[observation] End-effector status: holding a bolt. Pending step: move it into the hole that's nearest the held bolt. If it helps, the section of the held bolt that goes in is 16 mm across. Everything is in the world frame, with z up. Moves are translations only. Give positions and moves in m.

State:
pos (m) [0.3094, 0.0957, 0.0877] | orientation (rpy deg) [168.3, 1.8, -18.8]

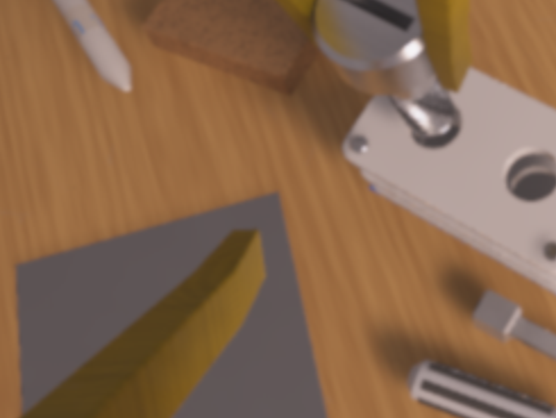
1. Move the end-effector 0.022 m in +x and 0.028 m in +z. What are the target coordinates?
[0.3314, 0.0957, 0.1157]
